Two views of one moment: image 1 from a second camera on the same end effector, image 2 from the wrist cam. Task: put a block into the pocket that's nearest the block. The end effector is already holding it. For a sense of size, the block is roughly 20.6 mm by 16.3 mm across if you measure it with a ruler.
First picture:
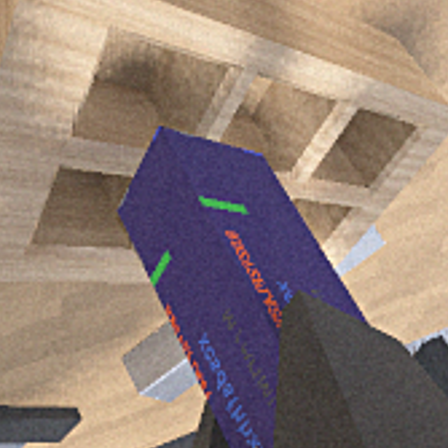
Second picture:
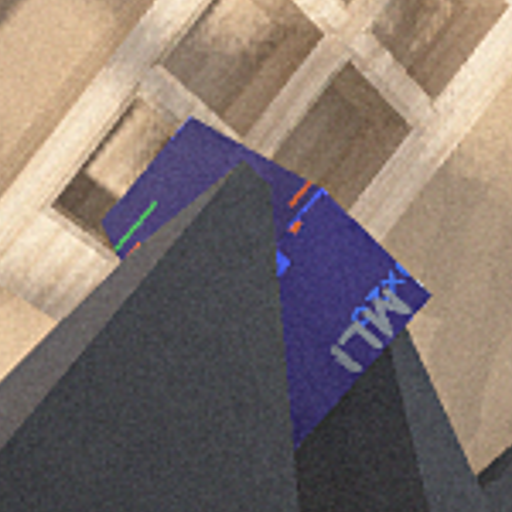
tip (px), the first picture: x=190, y=181
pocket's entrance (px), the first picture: x=155, y=107
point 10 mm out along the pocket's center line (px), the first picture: x=180, y=149
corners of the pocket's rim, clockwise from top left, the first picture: x=115, y=37, x=233, y=73, x=185, y=161, x=74, y=142
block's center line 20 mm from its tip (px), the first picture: x=239, y=270
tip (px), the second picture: x=185, y=203
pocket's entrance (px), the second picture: x=140, y=187
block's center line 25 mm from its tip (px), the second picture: x=228, y=246
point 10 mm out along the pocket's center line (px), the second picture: x=154, y=197
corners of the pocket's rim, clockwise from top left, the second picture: x=139, y=95, x=223, y=168, x=140, y=273, x=51, y=207
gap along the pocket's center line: 13 mm
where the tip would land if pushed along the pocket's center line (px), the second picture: x=164, y=189
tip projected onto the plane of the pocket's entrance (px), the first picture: x=158, y=127

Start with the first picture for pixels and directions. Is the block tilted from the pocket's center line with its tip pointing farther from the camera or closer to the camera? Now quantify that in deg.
4 degrees farther

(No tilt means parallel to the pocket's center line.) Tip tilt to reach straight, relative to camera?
4° toward the camera.

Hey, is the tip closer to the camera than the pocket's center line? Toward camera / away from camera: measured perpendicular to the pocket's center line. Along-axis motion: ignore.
no

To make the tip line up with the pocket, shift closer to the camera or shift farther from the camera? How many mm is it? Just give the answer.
4 mm closer

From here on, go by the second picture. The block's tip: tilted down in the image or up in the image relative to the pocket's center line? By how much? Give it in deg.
2 degrees up

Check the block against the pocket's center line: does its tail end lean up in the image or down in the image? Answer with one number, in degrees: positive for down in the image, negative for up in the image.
+2

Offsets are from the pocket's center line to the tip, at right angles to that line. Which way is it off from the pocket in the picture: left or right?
Right

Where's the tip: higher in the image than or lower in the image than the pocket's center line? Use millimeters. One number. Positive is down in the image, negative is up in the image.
+1
